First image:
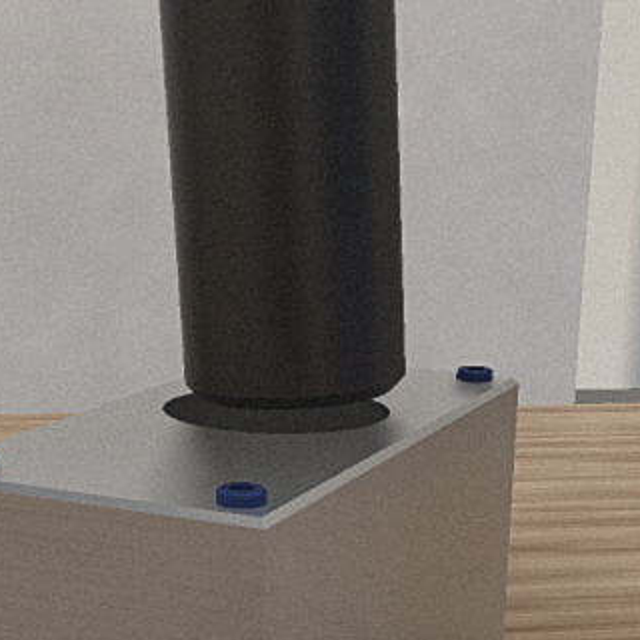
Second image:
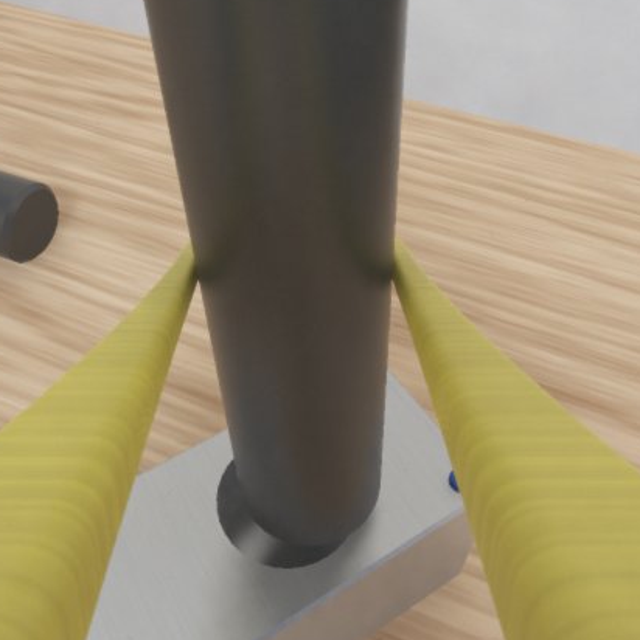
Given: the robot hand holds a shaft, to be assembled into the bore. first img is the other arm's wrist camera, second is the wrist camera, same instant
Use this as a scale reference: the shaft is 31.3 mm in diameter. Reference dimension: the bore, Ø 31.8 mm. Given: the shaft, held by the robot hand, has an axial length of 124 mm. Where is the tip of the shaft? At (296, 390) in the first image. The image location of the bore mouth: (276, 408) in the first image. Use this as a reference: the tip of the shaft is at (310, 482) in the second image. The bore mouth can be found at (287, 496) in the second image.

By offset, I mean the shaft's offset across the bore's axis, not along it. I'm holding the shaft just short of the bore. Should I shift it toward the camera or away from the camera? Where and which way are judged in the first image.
I should shift it toward the camera.
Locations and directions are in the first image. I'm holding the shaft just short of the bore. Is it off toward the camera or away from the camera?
It's off away from the camera.
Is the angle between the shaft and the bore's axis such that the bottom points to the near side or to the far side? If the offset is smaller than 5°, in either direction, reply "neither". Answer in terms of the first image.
neither
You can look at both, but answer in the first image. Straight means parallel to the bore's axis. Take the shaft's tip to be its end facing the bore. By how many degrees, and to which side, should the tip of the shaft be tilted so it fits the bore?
4° to the left
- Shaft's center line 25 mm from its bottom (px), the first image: (287, 211)
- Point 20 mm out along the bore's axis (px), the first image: (278, 263)
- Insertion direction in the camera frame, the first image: [-0.02, 0.95, 0.31]
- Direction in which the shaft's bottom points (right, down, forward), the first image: [0.04, 0.95, 0.30]
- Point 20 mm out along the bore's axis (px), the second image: (286, 451)
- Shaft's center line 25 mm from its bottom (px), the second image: (305, 418)
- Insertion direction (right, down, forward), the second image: [0.00, 0.69, 0.72]
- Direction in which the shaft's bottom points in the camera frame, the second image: [0.05, 0.72, 0.69]
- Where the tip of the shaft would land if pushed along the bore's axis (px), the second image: (310, 485)
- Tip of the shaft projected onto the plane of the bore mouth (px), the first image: (295, 402)
